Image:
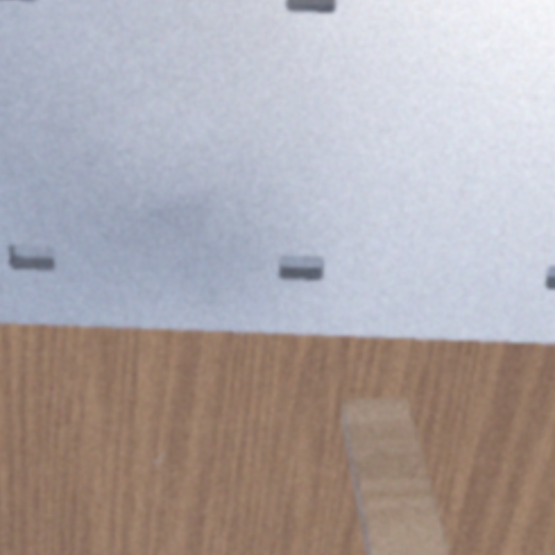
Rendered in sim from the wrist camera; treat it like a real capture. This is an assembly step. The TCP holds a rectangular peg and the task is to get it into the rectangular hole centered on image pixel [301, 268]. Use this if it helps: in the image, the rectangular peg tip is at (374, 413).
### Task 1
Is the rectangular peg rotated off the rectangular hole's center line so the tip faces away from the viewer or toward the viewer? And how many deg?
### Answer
0°
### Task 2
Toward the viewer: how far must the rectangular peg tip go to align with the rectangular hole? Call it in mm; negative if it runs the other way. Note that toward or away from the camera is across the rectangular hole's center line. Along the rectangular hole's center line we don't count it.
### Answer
-16.7
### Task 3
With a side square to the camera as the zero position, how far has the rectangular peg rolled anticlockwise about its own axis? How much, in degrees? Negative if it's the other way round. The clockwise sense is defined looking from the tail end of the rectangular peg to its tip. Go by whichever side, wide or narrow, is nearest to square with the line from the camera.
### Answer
-14
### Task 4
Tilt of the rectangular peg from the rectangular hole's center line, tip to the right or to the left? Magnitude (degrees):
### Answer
left, 4°
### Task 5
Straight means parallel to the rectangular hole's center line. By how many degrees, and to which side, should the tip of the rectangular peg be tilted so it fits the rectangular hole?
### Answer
4° to the right
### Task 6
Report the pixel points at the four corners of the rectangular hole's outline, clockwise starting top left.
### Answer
(278, 254), (324, 256), (323, 280), (278, 279)
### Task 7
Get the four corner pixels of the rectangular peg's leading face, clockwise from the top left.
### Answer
(342, 398), (408, 396), (406, 428), (341, 430)
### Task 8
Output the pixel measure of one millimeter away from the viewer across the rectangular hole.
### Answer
5.9
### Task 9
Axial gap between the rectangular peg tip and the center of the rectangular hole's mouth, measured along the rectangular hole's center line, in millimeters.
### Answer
90.2 mm
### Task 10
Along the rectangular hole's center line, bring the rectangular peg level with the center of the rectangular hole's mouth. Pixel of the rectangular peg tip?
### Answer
(353, 163)
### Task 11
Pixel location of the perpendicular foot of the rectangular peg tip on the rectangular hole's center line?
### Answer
(299, 547)
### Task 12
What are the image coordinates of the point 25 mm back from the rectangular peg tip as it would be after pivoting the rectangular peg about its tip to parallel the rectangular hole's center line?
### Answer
(384, 528)
